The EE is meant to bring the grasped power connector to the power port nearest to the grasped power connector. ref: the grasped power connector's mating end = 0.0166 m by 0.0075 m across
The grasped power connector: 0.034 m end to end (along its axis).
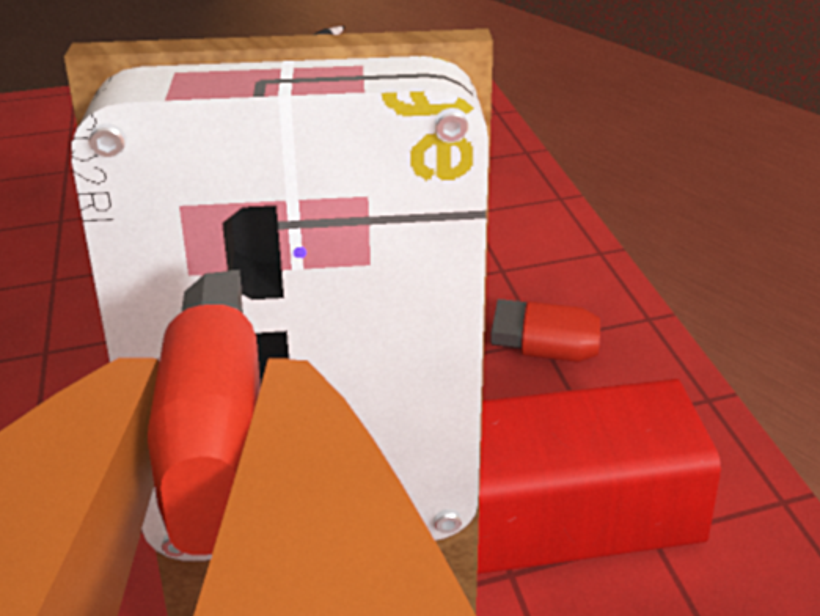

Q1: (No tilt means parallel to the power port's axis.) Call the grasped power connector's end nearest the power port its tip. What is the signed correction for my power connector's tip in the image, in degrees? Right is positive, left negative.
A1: 3°

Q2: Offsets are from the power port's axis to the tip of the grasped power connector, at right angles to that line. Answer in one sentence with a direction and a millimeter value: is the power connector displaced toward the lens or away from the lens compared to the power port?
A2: It is displaced 1.5 mm away from the lens.

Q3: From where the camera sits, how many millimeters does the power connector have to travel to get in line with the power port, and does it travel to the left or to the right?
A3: 3.7 mm, to the right

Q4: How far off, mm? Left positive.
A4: 3.7 mm

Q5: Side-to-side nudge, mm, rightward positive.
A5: 3.7 mm

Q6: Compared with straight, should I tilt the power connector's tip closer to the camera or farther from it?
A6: Closer to the camera.

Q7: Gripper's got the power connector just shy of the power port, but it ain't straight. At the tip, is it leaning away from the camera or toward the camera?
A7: Away

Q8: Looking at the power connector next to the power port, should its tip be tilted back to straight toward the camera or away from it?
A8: Its tip should be tilted back toward the camera.
